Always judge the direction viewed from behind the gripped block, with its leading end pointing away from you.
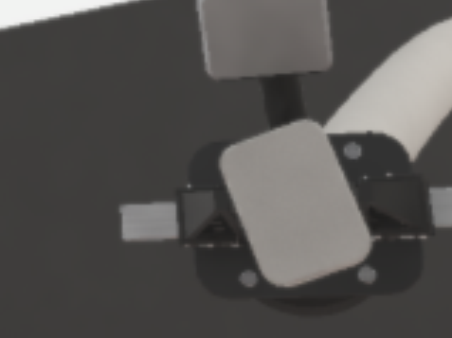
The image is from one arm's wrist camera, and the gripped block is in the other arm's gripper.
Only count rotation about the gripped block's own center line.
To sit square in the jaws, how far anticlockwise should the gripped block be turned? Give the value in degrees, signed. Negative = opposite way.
+17
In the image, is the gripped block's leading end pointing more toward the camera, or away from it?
Toward
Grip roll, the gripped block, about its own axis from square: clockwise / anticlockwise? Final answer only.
Clockwise
